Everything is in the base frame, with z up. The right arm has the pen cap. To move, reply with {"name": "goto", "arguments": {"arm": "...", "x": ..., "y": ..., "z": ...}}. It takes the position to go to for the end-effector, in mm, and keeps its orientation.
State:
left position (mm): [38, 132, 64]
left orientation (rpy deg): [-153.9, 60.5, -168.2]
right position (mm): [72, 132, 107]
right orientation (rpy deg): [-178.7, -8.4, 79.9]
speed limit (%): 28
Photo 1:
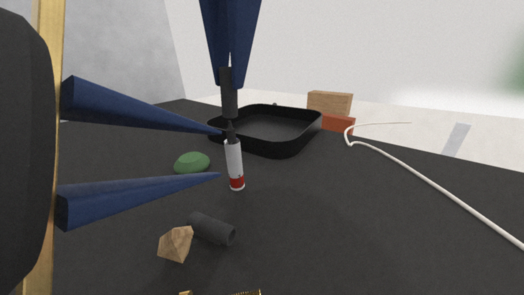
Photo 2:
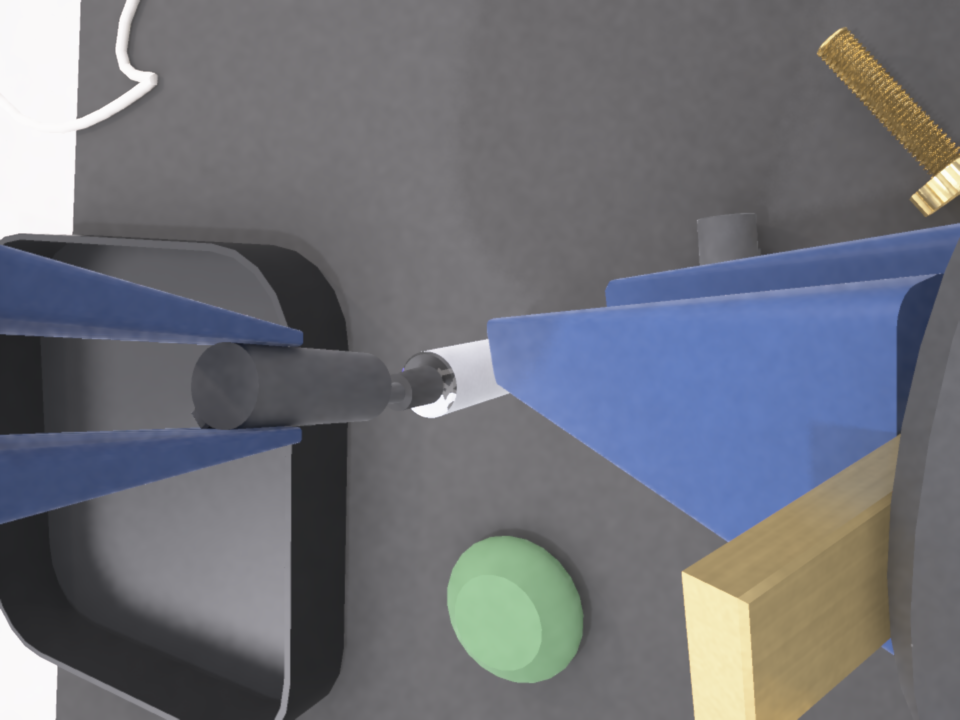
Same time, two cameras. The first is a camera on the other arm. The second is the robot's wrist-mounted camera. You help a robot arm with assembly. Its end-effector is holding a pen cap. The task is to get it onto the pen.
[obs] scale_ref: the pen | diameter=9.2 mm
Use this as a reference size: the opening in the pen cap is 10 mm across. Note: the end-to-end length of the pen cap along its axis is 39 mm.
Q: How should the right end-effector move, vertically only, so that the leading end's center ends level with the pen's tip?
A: {"name": "goto", "arguments": {"arm": "right", "x": 72, "y": 132, "z": 101}}
